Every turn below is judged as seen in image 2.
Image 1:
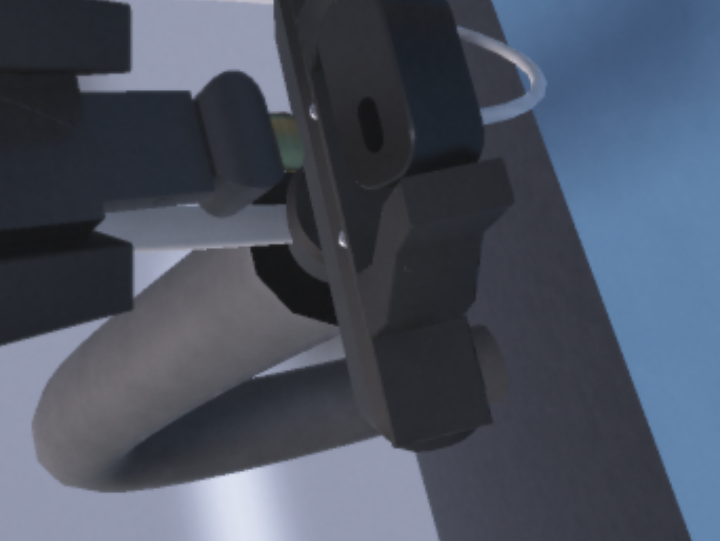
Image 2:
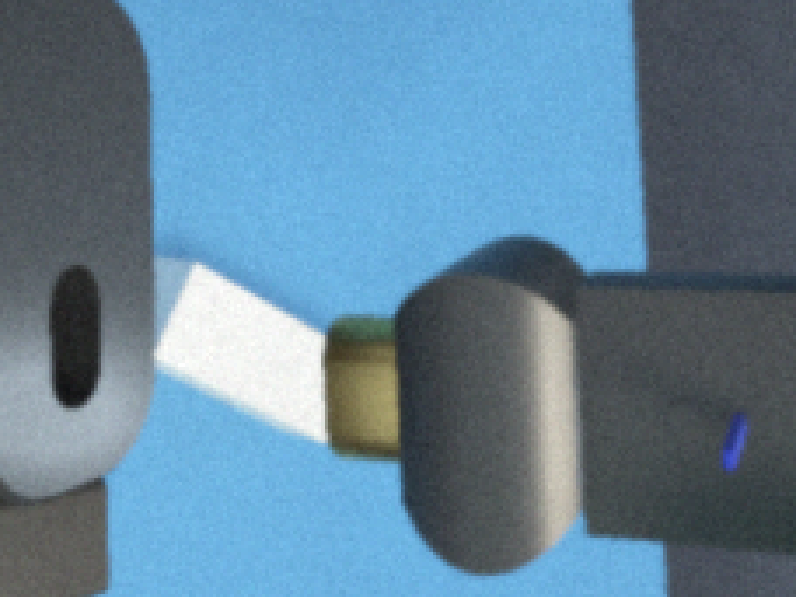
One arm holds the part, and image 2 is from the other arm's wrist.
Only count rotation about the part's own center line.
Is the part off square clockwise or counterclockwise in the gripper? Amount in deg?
26° counterclockwise
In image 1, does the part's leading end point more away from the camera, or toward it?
Away
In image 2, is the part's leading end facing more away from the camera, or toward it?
Away
